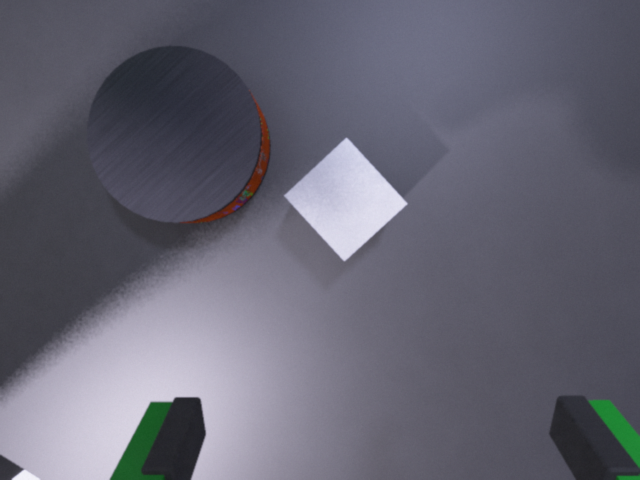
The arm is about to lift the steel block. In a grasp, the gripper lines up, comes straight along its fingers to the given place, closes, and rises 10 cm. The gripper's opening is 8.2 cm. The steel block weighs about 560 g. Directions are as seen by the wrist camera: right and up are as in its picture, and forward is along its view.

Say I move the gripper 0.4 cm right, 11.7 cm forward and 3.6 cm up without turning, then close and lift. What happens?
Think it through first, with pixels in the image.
Open fingertips: [272, 251] and [435, 249]
Their height above the table: 2.6 cm
Way in: clear.
The fingers overlap it by 1.9 cm from their tips.
They meet a corner or a slope.
That's too steep for friction to hold.
Answer: It slips out as the fingers close.

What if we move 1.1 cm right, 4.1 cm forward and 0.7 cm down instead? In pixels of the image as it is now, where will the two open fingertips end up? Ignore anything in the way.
[270, 388] and [520, 387]

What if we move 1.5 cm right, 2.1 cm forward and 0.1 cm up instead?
[275, 382] and [564, 381]
